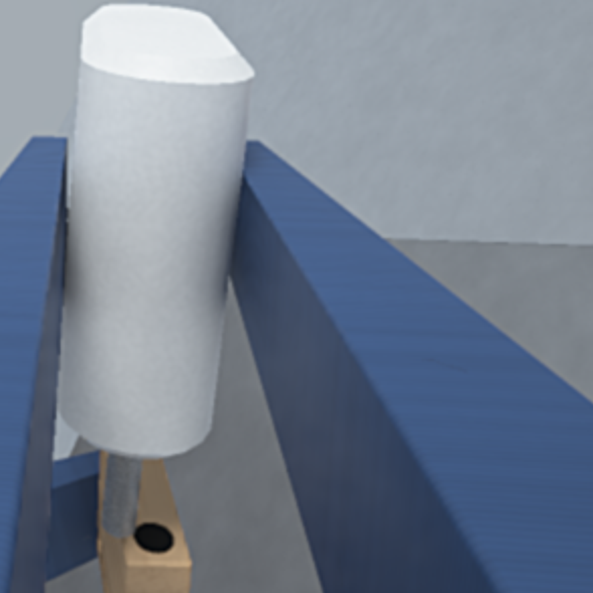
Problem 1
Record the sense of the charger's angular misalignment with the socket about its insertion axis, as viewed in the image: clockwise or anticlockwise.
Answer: clockwise

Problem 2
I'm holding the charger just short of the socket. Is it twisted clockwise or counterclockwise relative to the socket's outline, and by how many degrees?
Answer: Clockwise, 6 degrees.

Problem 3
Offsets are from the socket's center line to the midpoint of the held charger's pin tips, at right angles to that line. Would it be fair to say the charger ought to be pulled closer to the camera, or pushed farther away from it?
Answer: pushed

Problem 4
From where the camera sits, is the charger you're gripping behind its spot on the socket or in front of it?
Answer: In front

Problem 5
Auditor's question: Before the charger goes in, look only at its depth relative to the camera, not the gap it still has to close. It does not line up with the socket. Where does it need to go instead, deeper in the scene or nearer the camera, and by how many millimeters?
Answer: Deeper in the scene, 0.7 mm

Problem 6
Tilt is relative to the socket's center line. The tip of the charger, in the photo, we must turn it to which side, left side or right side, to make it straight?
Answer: right

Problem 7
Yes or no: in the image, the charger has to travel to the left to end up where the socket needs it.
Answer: No

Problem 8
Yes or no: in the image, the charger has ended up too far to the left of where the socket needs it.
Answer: Yes

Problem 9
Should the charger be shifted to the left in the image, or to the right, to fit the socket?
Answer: It should be shifted to the right.
